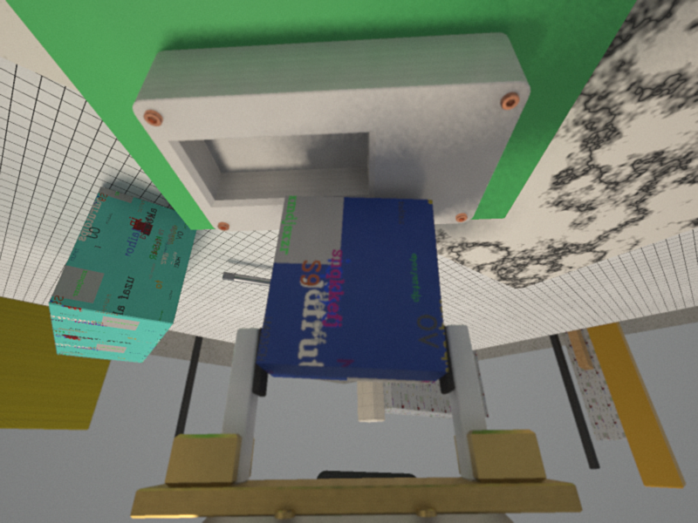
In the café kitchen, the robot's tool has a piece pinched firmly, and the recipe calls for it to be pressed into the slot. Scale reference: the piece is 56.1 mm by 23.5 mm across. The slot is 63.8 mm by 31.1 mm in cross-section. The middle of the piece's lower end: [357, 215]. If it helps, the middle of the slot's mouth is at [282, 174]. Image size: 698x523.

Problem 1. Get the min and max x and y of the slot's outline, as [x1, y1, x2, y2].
[176, 136, 369, 204]

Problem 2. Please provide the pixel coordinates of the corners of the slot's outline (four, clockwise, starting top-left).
[176, 145], [369, 136], [369, 198], [214, 204]

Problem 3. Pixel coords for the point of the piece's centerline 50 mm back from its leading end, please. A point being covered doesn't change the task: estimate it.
[353, 334]

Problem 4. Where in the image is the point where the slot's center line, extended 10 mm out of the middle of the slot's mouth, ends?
[280, 195]

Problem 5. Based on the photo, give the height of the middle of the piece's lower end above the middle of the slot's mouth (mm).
5 mm

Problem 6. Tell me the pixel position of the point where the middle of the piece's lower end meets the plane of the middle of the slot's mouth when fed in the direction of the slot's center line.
[357, 206]

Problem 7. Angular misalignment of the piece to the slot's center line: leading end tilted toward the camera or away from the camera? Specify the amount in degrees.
toward, 1°

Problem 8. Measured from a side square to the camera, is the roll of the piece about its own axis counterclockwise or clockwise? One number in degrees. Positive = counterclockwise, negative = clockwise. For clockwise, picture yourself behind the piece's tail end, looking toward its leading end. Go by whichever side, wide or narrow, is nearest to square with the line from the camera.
1

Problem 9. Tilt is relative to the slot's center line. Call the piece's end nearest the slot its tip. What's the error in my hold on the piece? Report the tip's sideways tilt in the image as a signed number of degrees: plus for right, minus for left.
3°

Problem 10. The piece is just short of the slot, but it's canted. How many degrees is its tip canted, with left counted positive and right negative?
-3°

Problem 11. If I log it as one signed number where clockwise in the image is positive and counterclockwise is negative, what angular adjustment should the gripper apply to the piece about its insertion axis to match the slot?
-2°

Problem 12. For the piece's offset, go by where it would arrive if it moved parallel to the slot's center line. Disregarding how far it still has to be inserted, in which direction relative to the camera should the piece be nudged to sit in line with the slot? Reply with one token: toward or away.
toward
